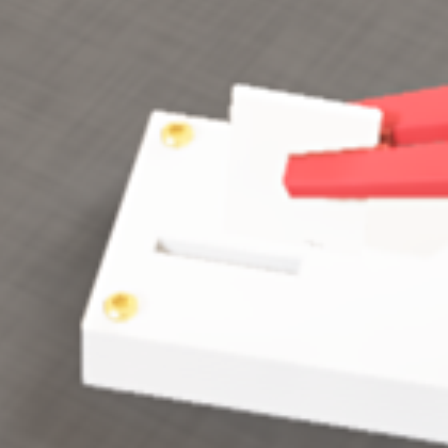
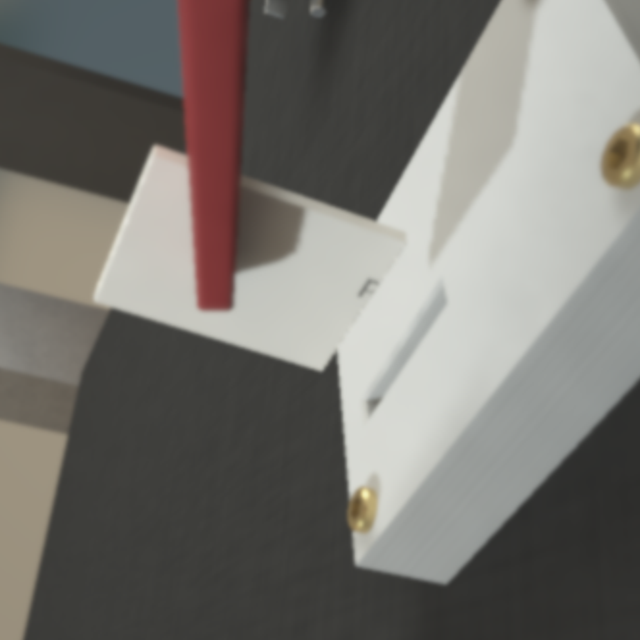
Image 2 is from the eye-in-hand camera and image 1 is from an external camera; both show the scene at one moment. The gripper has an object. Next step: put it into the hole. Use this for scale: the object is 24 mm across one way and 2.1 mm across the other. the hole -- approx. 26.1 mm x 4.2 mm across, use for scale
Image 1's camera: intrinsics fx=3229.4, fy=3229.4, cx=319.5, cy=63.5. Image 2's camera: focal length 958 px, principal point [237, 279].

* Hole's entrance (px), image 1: [227, 253]
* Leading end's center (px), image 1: [292, 241]
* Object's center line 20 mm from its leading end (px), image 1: [301, 155]
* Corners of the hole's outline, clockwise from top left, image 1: [156, 233], [303, 256], [298, 273], [151, 250]
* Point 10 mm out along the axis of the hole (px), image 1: [227, 213]
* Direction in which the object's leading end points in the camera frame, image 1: [-0.08, 0.75, 0.66]
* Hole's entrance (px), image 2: [400, 354]
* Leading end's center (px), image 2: [362, 305]
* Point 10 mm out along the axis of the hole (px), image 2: [336, 338]
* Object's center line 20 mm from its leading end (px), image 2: [215, 257]
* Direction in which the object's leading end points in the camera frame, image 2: [0.93, 0.30, 0.22]
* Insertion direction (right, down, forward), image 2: [0.95, 0.25, 0.21]
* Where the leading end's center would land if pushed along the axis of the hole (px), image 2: [447, 328]
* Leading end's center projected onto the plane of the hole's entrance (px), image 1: [290, 290]
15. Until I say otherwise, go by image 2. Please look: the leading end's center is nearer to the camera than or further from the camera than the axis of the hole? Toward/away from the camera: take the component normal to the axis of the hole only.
Nearer
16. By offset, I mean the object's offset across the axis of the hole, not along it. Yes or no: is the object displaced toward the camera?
Yes
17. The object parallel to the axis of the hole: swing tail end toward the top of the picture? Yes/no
No
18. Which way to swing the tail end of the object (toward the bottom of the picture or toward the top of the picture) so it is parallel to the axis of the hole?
Down
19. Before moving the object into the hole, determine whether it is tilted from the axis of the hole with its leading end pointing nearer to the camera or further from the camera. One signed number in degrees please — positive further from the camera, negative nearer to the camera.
1
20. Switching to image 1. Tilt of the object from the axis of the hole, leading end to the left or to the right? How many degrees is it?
Left, 3°
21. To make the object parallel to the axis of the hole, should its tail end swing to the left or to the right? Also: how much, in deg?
Left, 3°
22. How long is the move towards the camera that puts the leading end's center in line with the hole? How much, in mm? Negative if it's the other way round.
-9
